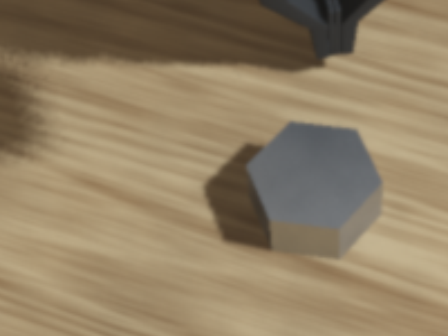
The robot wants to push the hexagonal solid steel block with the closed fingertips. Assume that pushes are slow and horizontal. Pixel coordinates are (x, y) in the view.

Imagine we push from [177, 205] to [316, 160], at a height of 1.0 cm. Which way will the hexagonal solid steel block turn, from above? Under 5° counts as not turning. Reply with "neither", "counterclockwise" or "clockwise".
clockwise
